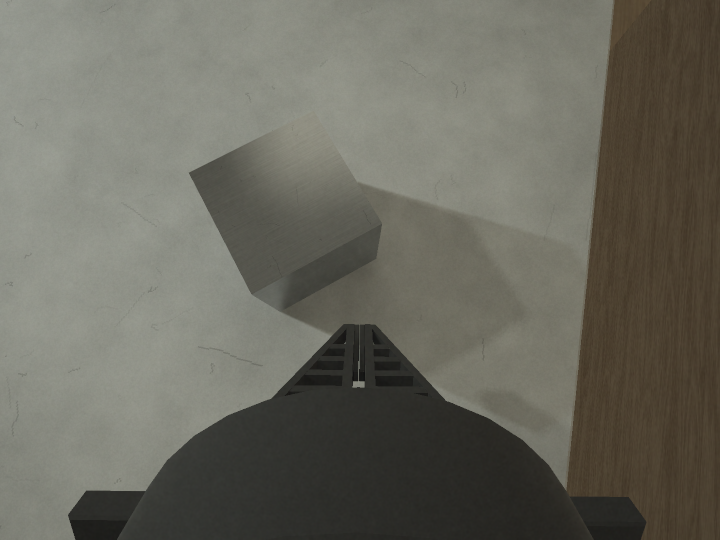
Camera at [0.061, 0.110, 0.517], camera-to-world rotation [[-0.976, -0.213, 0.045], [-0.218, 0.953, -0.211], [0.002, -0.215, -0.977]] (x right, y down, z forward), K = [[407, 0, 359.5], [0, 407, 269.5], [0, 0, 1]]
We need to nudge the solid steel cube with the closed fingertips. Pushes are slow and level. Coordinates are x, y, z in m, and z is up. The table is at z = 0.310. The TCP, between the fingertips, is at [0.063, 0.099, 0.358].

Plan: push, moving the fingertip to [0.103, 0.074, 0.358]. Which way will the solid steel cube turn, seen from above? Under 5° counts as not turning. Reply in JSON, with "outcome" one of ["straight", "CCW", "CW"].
{"outcome": "CW"}
